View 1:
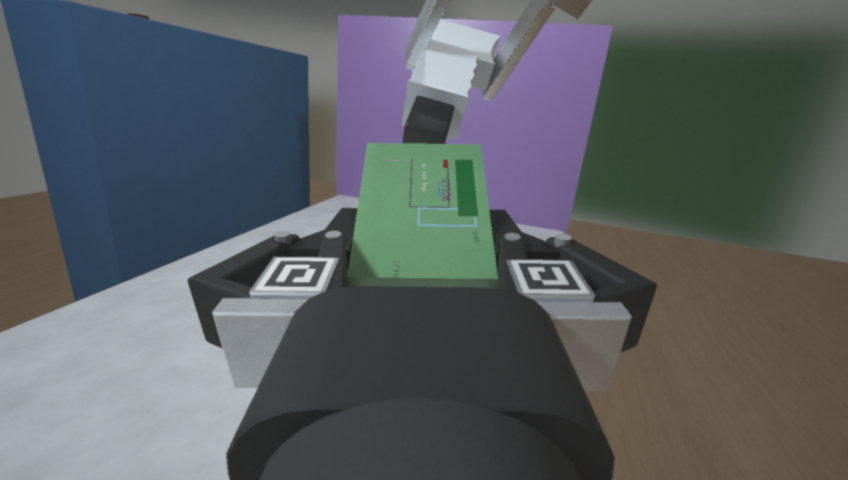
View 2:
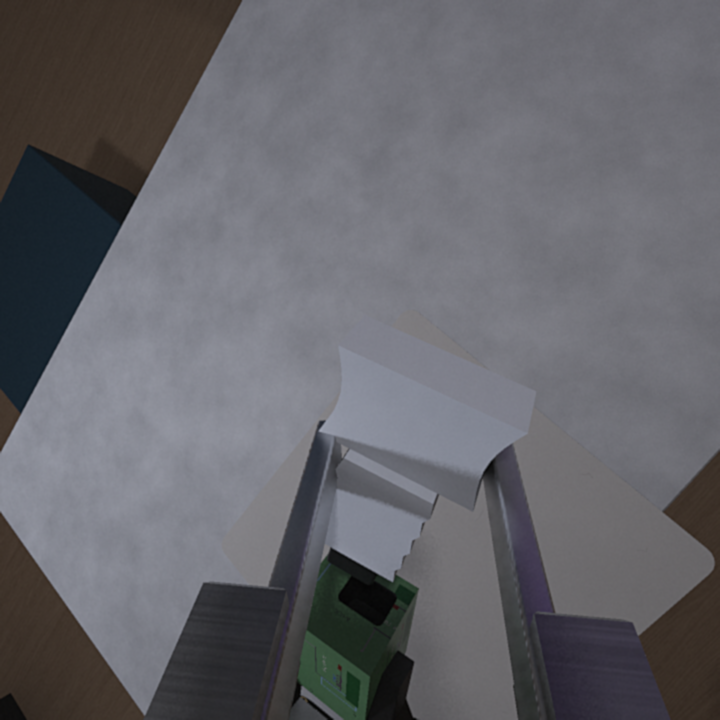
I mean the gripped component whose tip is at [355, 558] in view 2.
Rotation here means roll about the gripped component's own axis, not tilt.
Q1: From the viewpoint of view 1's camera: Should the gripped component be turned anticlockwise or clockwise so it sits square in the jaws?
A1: Clockwise
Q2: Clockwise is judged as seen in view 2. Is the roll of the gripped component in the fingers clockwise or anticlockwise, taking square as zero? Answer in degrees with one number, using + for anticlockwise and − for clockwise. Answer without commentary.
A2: -18
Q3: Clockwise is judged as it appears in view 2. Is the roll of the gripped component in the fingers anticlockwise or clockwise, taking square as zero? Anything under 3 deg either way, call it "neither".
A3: Clockwise
